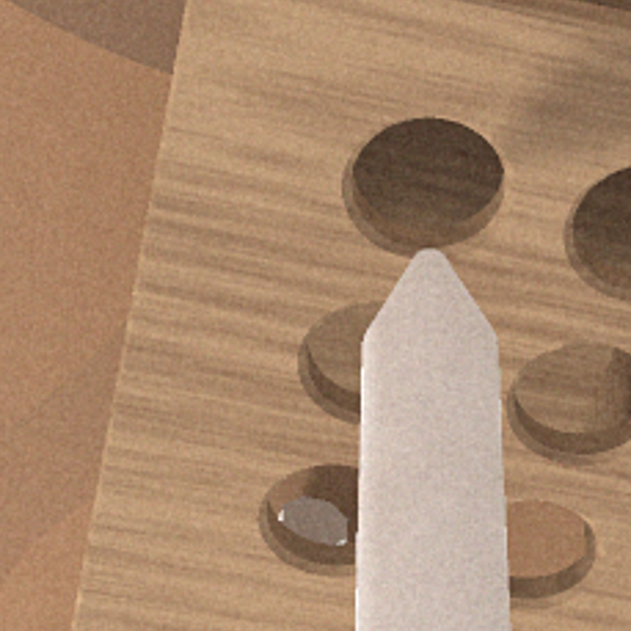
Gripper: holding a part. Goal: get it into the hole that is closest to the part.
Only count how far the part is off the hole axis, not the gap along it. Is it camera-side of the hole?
No.

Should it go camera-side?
Yes.

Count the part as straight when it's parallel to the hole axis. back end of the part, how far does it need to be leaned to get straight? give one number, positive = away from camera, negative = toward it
-11°

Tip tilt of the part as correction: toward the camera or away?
As correction, the tip should be tilted 11° away from the camera.

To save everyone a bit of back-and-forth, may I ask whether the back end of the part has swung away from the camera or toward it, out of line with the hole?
Away
